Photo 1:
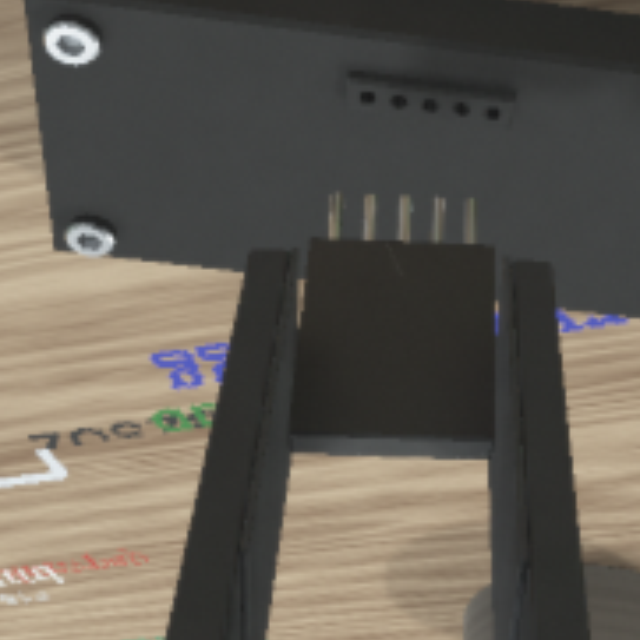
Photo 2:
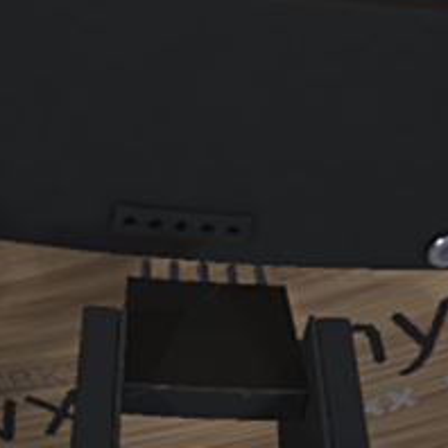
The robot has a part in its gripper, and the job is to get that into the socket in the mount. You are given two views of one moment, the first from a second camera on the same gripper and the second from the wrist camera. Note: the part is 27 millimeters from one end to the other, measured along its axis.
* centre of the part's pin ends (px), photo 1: (405, 199)
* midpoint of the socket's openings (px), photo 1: (430, 106)
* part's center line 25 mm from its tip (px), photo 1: (392, 428)
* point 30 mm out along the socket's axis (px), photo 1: (406, 331)
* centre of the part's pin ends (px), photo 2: (202, 266)
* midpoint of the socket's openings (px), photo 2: (181, 227)
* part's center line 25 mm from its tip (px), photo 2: (213, 394)
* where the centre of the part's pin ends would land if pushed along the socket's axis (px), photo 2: (195, 212)
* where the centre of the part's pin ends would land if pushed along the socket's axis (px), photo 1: (414, 123)
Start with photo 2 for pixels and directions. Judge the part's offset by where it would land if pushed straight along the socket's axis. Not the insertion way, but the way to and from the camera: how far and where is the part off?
3 mm too close to the camera
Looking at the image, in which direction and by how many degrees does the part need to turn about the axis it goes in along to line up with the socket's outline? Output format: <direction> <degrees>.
clockwise 3
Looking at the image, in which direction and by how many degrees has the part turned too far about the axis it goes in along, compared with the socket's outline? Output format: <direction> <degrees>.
counterclockwise 3
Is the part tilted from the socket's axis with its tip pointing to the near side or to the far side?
far side
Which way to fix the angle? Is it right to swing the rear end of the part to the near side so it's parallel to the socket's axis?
no
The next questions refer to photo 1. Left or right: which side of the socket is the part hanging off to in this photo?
left
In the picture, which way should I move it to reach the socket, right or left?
right
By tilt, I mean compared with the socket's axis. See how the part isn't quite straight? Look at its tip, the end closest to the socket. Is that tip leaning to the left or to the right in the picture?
Left
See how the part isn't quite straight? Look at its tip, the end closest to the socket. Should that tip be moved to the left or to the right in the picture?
Right
